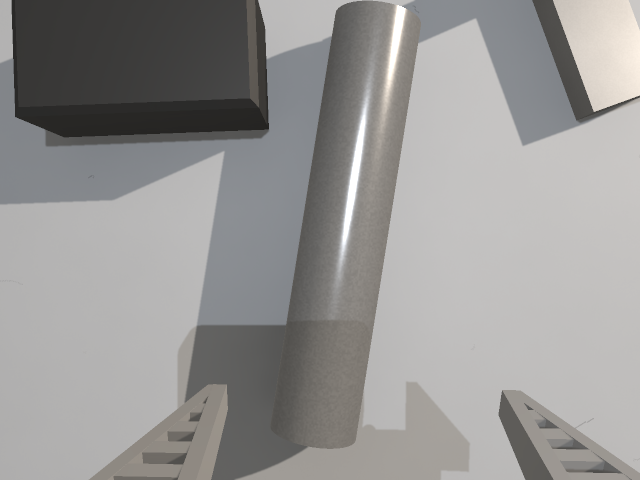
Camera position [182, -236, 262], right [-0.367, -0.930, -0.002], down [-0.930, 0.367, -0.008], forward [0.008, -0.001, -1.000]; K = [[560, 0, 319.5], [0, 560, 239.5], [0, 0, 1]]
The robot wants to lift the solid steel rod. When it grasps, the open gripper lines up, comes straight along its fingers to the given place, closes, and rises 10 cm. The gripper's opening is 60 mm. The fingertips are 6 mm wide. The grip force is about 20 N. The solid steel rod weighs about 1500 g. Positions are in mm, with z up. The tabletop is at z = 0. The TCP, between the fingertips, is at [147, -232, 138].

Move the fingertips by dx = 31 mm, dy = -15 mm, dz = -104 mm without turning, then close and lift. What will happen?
It slips out of the fingers as they lift.

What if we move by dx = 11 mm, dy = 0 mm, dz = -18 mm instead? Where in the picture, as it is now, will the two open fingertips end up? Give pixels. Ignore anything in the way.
[223, 338] and [461, 343]

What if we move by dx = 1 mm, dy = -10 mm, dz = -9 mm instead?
[272, 368] and [526, 373]
